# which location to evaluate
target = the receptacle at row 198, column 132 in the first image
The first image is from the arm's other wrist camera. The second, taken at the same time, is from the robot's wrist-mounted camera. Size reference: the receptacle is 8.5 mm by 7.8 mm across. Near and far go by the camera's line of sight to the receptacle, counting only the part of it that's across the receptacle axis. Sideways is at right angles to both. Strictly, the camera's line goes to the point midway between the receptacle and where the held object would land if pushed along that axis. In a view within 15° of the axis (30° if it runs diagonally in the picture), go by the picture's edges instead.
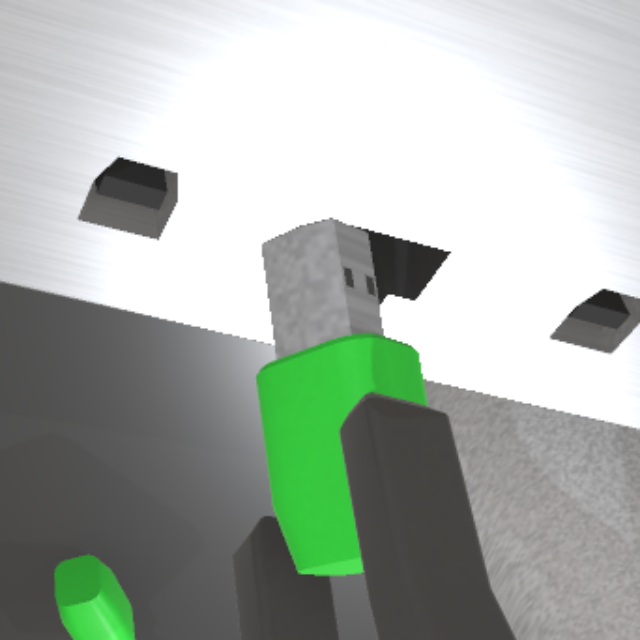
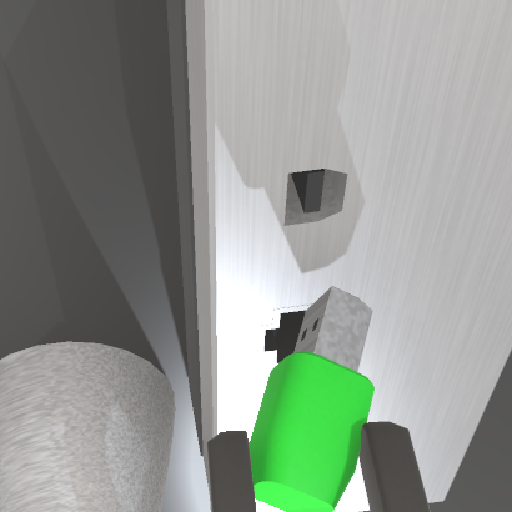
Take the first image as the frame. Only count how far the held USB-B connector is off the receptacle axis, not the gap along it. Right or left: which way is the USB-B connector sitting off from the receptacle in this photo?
right
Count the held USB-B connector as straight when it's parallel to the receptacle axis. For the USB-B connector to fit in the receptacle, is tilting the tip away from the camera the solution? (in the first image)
Yes
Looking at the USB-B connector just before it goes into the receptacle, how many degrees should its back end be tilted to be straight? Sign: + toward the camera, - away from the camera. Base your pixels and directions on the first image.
+27°
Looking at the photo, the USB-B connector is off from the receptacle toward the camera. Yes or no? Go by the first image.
No
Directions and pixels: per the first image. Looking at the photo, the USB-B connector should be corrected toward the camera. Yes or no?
Yes
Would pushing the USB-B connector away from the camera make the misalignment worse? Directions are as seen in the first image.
Yes
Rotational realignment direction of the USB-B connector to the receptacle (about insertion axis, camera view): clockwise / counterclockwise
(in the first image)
counterclockwise
